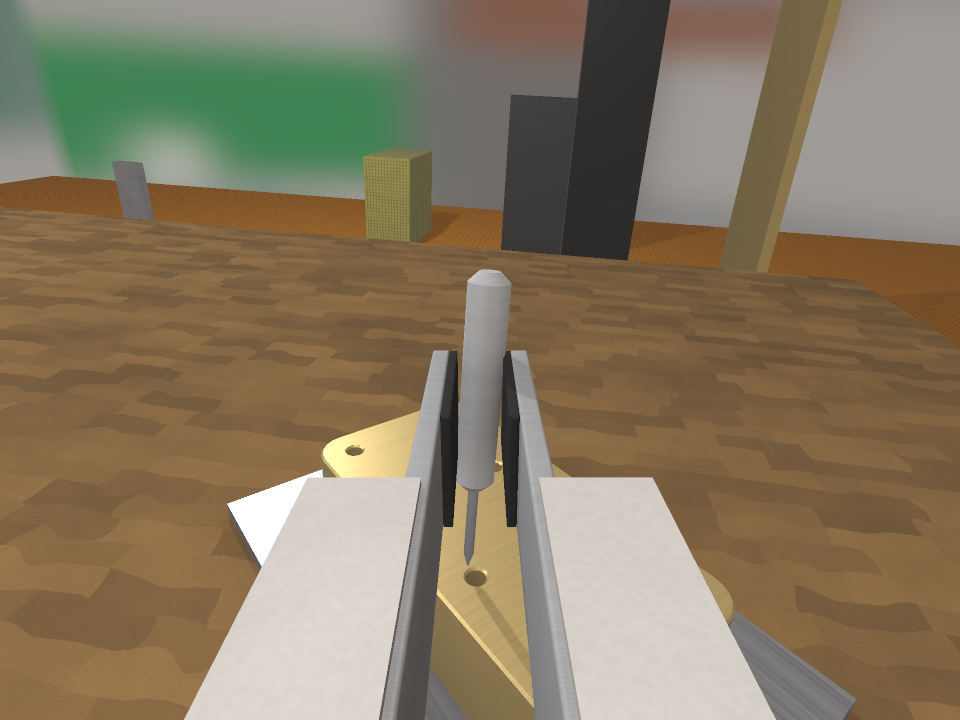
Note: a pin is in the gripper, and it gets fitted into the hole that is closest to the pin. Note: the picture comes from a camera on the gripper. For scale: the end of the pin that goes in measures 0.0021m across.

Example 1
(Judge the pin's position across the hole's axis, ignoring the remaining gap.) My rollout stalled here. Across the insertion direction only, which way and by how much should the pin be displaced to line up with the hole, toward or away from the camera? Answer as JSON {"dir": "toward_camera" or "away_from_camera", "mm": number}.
{"dir": "toward_camera", "mm": 1.2}
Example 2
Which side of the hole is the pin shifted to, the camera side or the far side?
The far side, 1.2 mm.
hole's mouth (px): [476, 576]
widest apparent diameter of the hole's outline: 21 px
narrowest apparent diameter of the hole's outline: 16 px
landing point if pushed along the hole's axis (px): [467, 571]
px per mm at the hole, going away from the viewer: 3.7
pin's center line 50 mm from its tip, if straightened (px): [478, 352]
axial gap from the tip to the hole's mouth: 1.8 mm
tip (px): [467, 565]
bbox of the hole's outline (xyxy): [465, 568, 486, 584]
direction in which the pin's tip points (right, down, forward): [-0.07, 0.95, 0.31]
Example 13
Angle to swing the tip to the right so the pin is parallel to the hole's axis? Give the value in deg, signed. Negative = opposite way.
1.2
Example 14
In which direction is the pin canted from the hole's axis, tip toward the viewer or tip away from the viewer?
toward
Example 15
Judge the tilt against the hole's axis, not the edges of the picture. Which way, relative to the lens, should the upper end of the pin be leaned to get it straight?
Toward the lens
